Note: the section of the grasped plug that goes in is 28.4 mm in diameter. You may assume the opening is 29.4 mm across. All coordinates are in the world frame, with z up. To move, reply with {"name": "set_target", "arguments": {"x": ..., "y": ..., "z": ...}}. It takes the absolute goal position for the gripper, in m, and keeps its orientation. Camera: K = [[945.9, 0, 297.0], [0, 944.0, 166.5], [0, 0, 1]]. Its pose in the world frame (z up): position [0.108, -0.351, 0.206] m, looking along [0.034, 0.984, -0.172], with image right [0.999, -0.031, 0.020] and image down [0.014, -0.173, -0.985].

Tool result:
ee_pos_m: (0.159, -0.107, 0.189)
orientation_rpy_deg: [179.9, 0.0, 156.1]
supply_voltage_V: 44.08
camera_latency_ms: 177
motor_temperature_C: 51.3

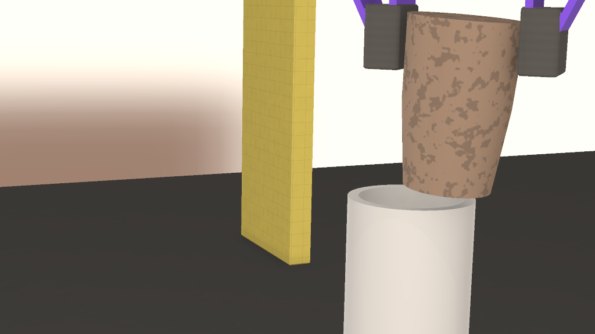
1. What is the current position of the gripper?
(0.159, -0.107, 0.189)
